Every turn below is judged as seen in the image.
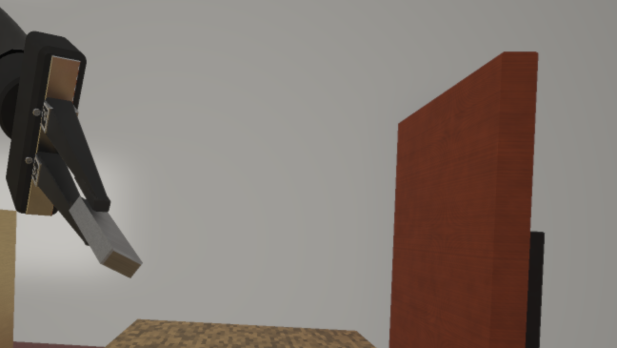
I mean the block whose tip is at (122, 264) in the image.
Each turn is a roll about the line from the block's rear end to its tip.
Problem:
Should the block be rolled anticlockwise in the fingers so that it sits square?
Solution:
Yes
